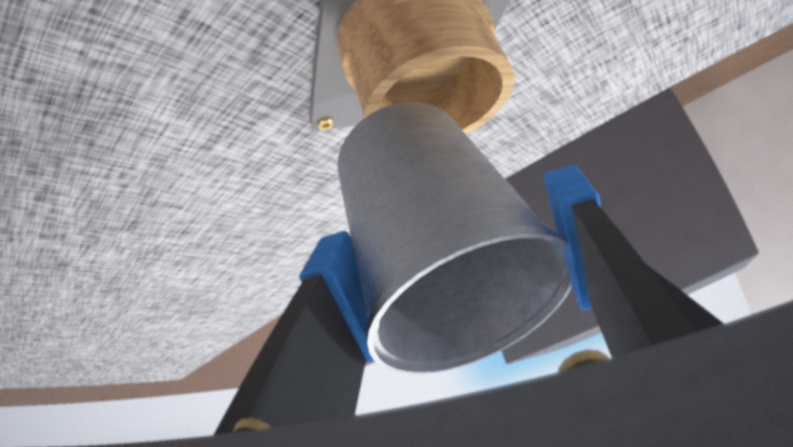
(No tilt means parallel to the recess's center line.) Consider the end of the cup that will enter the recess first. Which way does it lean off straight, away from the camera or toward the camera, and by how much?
Away from the camera, 18°

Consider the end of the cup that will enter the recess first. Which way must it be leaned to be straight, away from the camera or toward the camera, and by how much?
Toward the camera, 18°

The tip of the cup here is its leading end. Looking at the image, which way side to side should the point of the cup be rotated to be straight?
Right

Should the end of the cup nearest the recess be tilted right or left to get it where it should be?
right

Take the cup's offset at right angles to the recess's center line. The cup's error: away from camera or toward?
Toward the camera.

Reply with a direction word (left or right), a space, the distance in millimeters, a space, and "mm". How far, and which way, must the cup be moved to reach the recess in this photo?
right 16.7 mm

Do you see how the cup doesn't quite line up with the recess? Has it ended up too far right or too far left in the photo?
It's ended up too far left.
